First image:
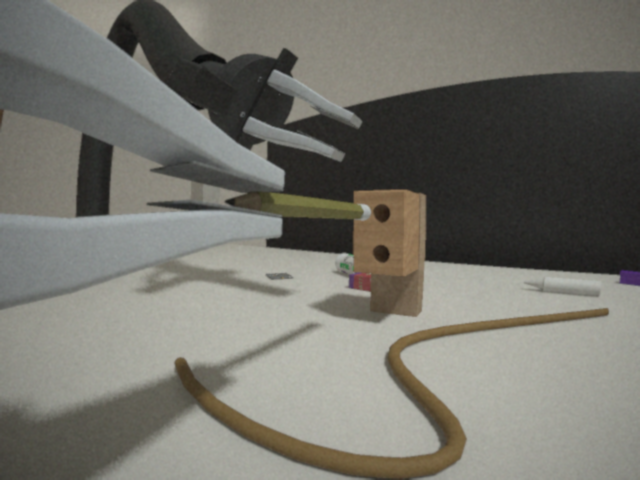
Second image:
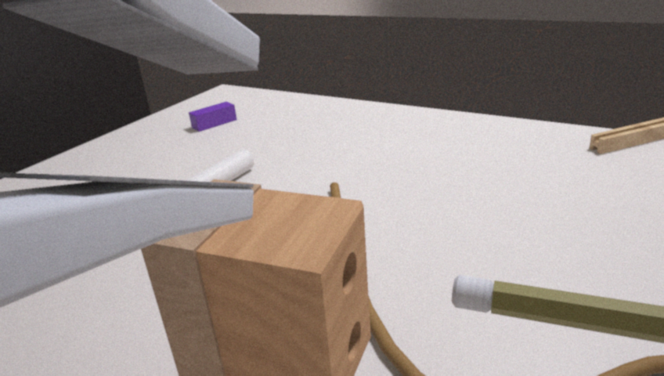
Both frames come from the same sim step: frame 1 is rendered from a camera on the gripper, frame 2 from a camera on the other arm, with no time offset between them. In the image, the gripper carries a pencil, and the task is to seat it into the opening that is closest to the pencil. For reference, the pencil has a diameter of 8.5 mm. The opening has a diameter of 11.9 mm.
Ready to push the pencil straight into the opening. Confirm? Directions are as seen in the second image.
Yes. It's lined up and straight, so slide it straight in.
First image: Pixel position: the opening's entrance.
(381, 213)
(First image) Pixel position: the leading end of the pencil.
(364, 212)
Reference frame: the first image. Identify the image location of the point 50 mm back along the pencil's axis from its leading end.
(315, 208)
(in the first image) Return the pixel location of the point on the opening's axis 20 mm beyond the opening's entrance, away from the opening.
(369, 212)
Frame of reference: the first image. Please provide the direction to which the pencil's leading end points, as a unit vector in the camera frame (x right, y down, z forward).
[0.49, -0.04, 0.87]
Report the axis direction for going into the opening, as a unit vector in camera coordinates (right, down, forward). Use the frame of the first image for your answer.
[0.50, -0.05, 0.87]
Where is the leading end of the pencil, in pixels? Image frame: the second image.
(453, 290)
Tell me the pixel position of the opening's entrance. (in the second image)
(349, 273)
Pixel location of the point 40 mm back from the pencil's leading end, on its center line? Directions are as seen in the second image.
(626, 318)
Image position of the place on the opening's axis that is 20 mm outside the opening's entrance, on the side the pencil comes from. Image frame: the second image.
(420, 285)
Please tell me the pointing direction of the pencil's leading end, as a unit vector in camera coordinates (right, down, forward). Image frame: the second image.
[-0.93, -0.10, 0.34]
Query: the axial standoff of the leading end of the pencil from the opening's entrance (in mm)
28.5 mm
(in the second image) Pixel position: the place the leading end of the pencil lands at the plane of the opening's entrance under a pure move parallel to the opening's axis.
(350, 272)
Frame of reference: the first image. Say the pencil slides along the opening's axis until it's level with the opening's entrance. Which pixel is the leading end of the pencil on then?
(382, 213)
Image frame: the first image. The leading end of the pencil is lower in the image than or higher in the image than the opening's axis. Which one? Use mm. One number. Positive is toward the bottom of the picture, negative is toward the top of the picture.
0.3
